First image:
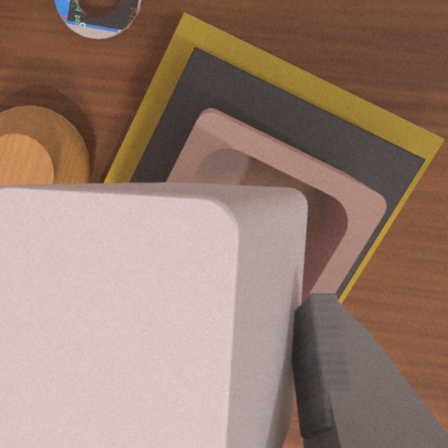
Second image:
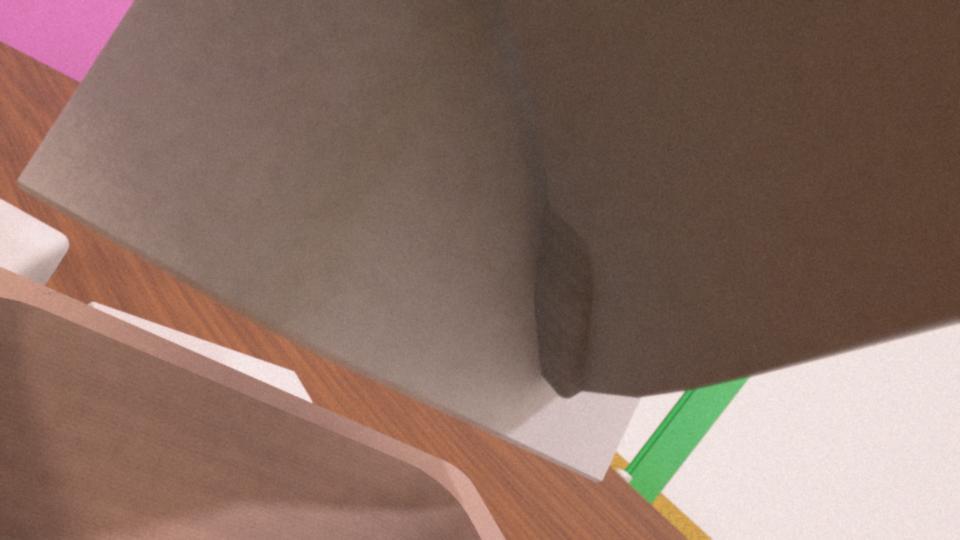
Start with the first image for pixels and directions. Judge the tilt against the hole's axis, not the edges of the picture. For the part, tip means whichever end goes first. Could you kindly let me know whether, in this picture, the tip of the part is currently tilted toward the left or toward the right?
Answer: The tip is tilted toward the right.
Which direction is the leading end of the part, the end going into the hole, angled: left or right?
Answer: right
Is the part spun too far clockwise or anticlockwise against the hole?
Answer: anticlockwise
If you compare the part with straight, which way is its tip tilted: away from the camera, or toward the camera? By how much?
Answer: Away from the camera, 9 degrees
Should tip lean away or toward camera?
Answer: toward
